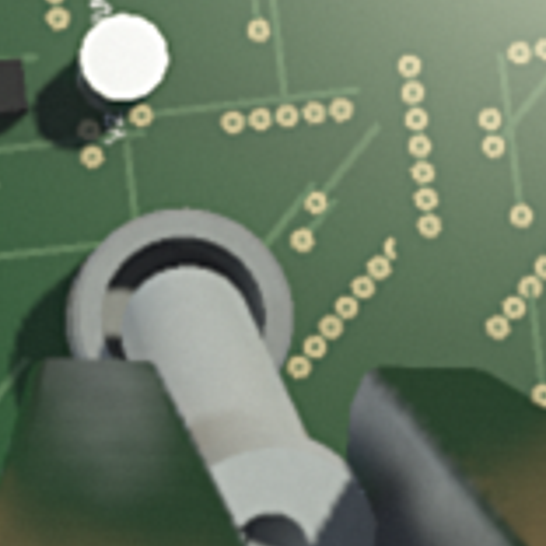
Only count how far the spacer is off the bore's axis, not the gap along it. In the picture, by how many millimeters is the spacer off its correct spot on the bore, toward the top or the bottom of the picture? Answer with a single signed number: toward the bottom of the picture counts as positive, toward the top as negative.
+1 mm
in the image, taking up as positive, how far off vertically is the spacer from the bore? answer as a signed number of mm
-1 mm
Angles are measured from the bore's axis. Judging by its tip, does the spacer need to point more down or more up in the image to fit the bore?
down
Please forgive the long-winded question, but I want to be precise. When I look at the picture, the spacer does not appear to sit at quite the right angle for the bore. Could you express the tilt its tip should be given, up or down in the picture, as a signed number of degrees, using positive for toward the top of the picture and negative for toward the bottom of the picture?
-21°
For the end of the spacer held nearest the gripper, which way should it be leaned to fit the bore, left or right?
left
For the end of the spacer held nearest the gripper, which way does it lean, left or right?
right
